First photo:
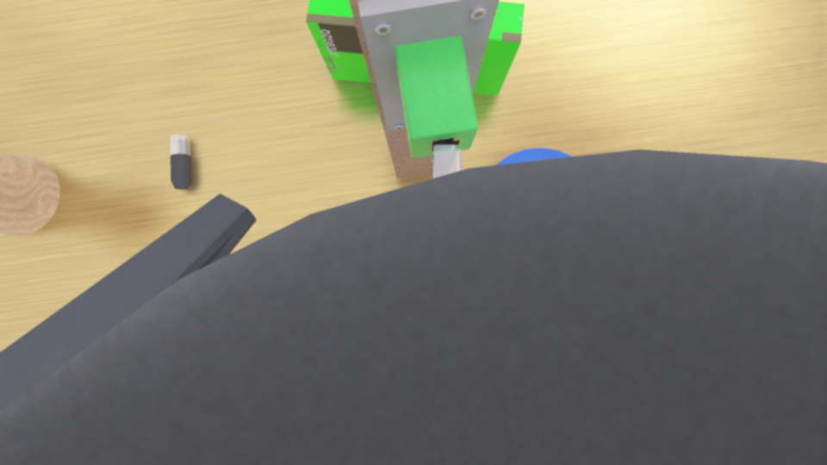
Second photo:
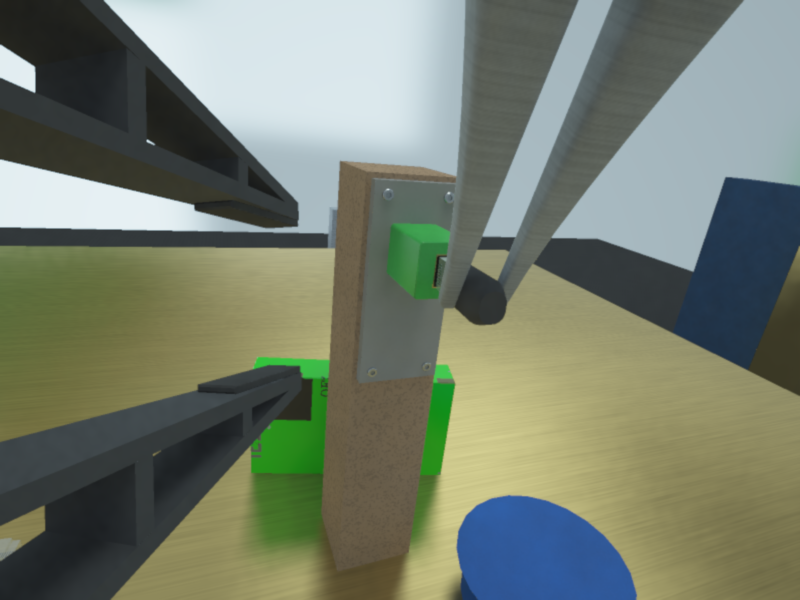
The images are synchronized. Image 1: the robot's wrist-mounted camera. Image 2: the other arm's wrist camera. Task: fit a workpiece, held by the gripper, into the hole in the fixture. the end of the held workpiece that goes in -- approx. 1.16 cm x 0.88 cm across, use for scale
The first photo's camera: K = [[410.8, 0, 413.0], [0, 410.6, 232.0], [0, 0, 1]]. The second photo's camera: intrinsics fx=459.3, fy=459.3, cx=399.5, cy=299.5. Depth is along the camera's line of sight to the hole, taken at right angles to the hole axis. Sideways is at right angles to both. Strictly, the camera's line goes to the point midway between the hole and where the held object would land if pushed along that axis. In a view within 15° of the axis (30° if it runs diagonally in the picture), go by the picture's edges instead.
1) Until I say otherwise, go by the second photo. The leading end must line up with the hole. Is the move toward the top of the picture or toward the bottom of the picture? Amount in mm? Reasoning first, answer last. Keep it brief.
Leading end at (446, 273), hole at (443, 271)
Gap along the axis ≈ 2.1 mm
Pushed straight in, it lands at (443, 271)
Its miss has a component of 0.2 px toward the bottom of the picture
Scale that way ≈ 2.77 px/mm
Offset = 0.2 / 2.77 = 0.1 mm
So: Up, 0.1 mm
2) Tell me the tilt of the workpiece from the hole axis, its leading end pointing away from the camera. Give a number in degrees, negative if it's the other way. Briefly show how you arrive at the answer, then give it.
If it were straight, the workpiece would be seen about 33° from end-on
It's seen about 23° from end-on
Its rear end leans 33 - 23 = 10° nearer to the camera, so its leading end points further from the camera
So: 10
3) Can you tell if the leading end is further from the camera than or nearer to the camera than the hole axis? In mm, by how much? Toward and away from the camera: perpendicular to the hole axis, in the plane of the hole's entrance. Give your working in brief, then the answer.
The second photo: leading end at (446, 273), hole at (443, 271)
The first photo: leading end at (443, 151), hole at (442, 144)
Let g be the gap along the axis, d the offset away from the second photo's camera, and s the offset downward in the second photo
s ≈ 0.1 mm
In the second photo it looks 1.2 mm out along the axis: 0.54 g + 0.84 d = 1.2
In the first photo it looks 2.0 mm out along the axis: 0.96 g + 0.17 d + 0.23 s = 2.0
Solving: g = 2.0 mm, d = 0.1 mm
So: Further, 0.1 mm
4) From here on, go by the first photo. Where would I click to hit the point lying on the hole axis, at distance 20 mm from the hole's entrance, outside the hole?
(452, 204)
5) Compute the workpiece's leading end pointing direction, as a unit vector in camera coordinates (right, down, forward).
[-0.01, -0.99, 0.17]
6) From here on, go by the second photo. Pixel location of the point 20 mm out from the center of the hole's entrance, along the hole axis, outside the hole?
(470, 290)
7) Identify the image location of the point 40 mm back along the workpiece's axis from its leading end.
(491, 307)
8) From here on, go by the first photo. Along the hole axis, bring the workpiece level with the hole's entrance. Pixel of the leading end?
(442, 144)
